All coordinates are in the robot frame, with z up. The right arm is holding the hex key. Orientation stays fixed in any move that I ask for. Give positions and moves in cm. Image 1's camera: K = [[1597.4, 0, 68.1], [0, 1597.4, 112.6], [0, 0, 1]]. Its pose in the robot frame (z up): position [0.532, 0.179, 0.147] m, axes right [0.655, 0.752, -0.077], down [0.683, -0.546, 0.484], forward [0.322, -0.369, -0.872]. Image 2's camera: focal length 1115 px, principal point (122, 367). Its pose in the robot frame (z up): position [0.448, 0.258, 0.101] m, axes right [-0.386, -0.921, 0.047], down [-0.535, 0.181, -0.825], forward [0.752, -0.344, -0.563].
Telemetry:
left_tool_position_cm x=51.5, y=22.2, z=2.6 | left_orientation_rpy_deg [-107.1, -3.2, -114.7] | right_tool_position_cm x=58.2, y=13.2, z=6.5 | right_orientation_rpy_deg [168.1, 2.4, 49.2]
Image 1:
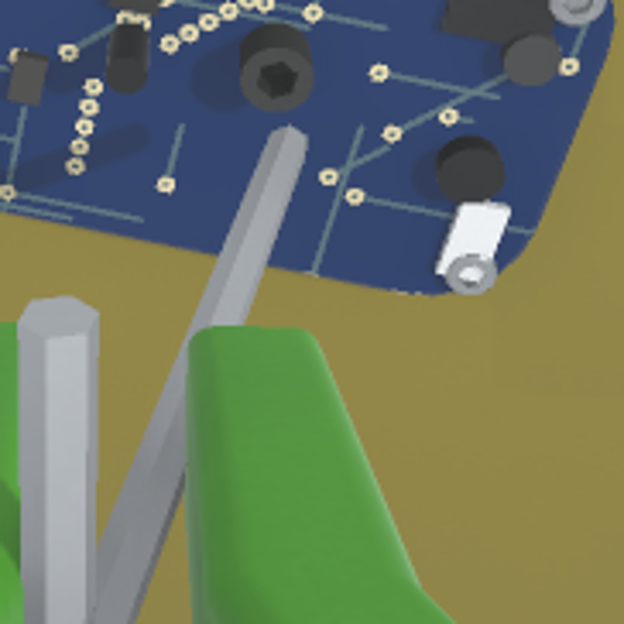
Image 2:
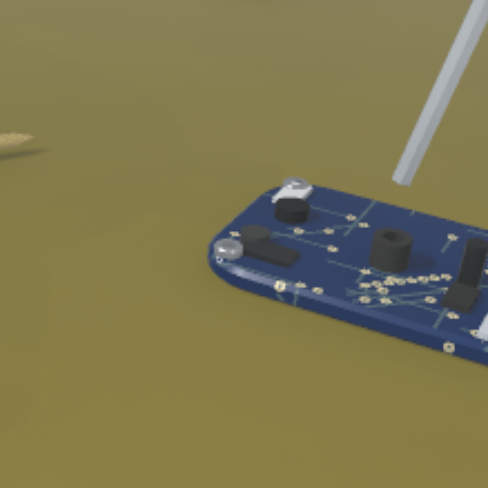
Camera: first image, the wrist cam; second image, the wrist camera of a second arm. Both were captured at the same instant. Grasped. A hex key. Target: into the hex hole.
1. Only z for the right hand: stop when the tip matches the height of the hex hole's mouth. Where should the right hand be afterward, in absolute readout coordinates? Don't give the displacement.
x=58.2, y=13.2, z=5.5
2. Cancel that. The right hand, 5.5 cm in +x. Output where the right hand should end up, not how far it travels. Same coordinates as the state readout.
x=63.7, y=13.2, z=6.5
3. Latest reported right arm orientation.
[168.1, 2.4, 49.2]
